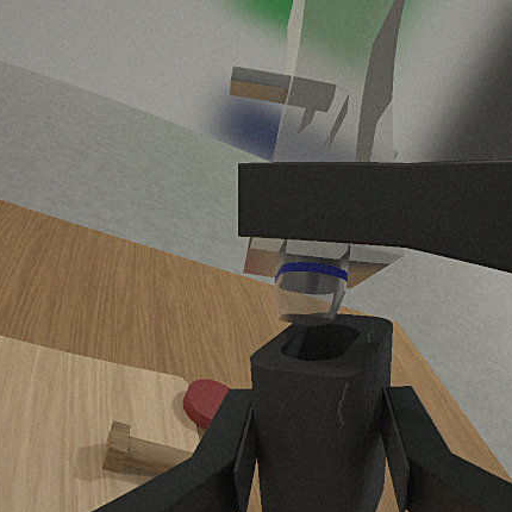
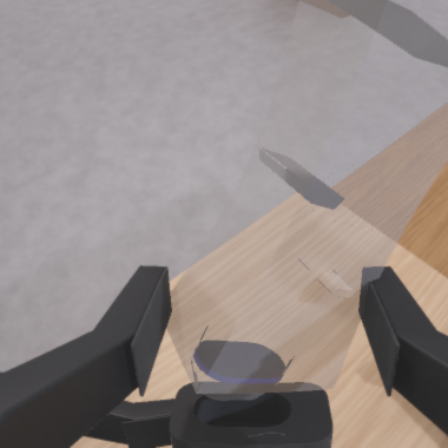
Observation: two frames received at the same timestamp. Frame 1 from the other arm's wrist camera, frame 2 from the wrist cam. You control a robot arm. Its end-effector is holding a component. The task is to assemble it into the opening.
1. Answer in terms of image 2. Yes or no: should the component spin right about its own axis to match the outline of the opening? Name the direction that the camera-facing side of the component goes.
no
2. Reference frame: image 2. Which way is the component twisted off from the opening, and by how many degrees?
Counterclockwise, 28°
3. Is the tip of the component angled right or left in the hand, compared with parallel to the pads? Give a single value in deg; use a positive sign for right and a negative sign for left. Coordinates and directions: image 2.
-24
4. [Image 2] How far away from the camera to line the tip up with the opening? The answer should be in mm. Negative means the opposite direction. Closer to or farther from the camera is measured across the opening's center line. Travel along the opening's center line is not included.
-2.7
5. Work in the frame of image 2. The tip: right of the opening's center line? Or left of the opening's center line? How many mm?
left, 3.0 mm
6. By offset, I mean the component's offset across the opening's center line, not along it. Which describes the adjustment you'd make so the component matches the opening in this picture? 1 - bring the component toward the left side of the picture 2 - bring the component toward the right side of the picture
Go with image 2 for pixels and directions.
2
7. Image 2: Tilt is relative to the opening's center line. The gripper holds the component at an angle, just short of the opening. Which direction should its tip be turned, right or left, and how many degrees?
Right, 24 degrees
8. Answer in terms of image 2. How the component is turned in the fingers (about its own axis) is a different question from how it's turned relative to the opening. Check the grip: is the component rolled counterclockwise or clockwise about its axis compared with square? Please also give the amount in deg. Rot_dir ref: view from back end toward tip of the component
counterclockwise, 29 degrees
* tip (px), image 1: [304, 320]
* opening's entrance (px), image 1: [322, 340]
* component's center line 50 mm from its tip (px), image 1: [331, 96]
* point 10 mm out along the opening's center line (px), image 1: [321, 291]
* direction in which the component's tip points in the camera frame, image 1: [-0.11, 0.98, -0.19]
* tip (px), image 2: [228, 385]
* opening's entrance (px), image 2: [242, 408]
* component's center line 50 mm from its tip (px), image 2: [328, 195]
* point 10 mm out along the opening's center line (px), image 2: [241, 375]
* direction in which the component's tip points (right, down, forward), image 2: [-0.42, 0.89, 0.17]
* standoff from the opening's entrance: 4.9 mm
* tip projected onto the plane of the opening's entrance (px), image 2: [229, 401]
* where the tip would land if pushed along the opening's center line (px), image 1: [304, 344]
